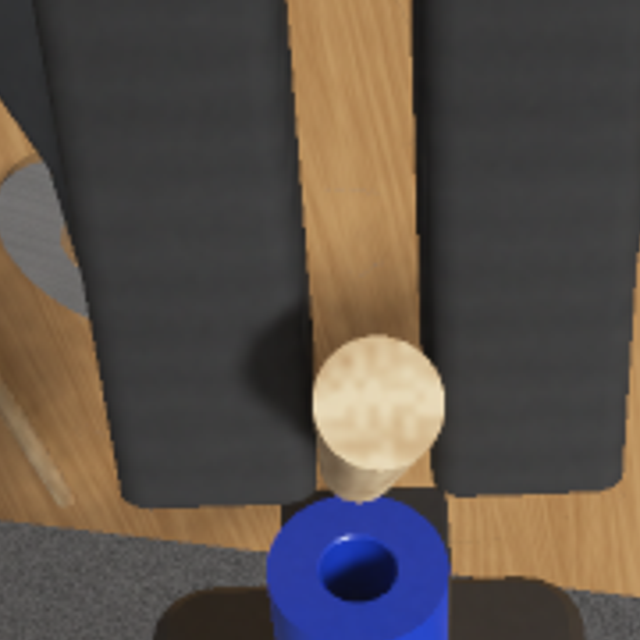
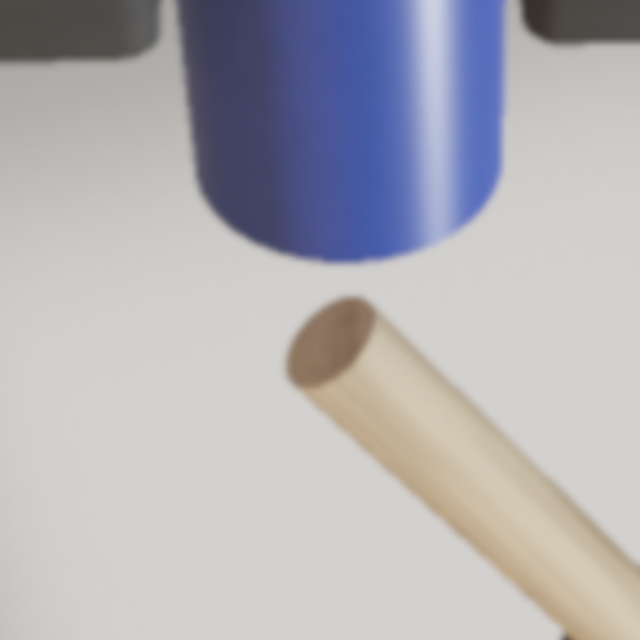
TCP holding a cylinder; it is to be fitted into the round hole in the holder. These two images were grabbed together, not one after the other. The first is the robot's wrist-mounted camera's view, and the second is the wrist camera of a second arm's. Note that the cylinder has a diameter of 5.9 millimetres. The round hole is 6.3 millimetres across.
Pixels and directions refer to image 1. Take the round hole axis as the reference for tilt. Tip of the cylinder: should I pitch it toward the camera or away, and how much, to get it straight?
Toward, 35°

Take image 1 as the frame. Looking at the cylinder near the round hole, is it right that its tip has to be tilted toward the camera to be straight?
Yes

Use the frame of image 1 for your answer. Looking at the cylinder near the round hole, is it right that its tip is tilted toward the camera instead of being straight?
No

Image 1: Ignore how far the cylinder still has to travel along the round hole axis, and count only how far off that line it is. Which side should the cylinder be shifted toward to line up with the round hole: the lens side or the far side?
the lens side

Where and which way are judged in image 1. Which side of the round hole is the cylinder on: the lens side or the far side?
the far side

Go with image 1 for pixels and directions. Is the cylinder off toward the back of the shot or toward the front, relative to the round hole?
Toward the back
